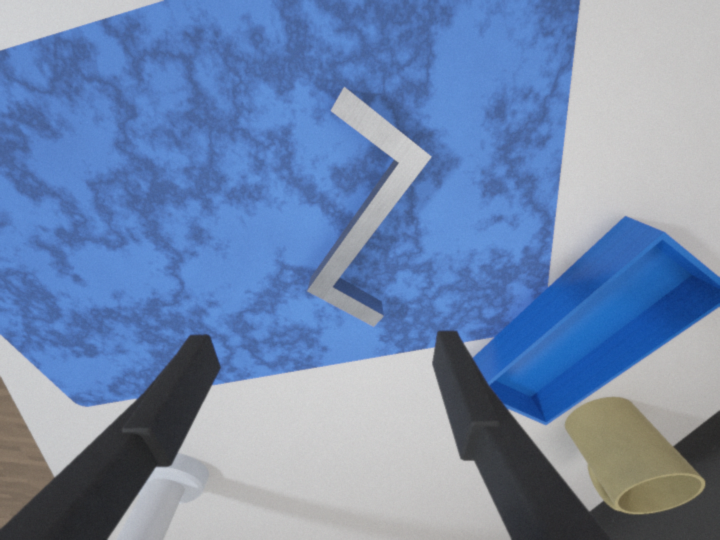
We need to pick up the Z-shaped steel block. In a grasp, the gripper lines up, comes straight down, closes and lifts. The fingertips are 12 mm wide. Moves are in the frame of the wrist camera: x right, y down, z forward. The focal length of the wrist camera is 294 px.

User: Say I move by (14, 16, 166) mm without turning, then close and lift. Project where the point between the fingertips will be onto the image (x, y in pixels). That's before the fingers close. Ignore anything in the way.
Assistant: (363, 316)

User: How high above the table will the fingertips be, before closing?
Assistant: 9 mm

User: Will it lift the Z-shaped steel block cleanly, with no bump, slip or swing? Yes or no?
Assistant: No

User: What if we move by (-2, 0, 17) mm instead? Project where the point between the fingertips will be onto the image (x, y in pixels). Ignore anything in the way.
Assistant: (325, 337)

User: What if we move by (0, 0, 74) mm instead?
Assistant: (340, 314)

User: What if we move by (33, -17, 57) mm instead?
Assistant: (403, 286)

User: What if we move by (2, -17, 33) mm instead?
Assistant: (339, 289)

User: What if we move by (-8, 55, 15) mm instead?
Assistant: (308, 488)

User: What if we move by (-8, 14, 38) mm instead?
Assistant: (318, 357)

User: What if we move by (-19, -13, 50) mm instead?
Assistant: (297, 294)

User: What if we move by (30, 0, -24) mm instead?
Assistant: (441, 377)
